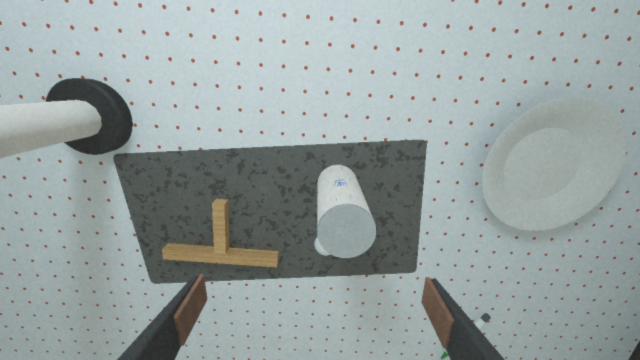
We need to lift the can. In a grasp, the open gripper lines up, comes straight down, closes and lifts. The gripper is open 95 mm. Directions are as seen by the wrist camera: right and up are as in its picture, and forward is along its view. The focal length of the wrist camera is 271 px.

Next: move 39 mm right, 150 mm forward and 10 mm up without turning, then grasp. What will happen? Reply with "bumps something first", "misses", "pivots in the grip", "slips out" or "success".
success

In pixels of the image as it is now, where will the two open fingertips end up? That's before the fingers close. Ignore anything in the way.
(309, 216) and (404, 218)

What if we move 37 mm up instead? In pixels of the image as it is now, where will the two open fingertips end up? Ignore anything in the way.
(206, 201) and (422, 205)

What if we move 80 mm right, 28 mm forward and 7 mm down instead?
(375, 279) and (549, 281)
